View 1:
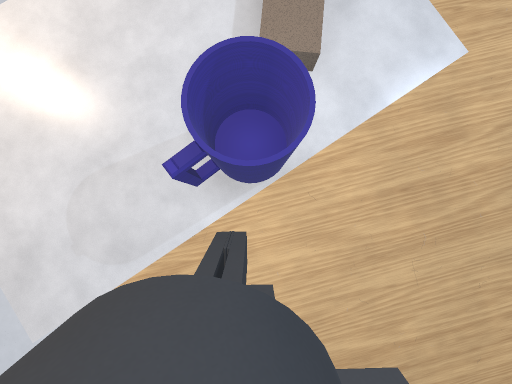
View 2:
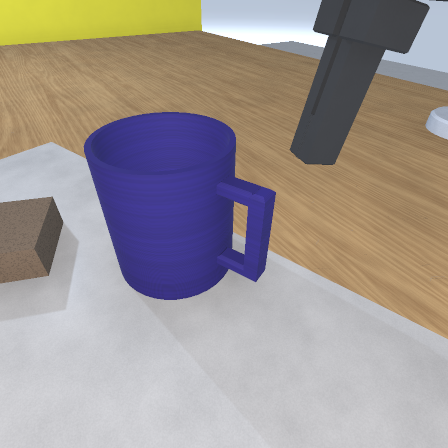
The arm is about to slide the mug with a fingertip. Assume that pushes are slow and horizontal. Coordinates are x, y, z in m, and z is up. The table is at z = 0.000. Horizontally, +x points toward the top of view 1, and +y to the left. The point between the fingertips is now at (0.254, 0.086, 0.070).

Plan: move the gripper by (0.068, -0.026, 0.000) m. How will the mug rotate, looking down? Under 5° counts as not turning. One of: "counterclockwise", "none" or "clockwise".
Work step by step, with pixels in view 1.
The push goes from (232, 246) to (269, 149).
In view 1, it goes mostly up.
The center of mass is at (244, 135). Projected to the push's height, it's at (242, 120).
The push's line passes right of the center of mass.
Pushing up, right of the center of mass, turns it counterclockwise.
Answer: counterclockwise

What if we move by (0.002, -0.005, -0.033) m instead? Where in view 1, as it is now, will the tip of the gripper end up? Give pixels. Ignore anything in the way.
(242, 236)

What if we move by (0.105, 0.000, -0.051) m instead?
(238, 126)

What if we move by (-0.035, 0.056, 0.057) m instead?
(68, 371)

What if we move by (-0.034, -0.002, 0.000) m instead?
(235, 297)

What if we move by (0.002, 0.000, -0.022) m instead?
(235, 238)

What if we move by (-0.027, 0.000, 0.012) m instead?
(230, 294)

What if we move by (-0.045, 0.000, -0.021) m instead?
(234, 300)

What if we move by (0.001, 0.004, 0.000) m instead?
(226, 245)
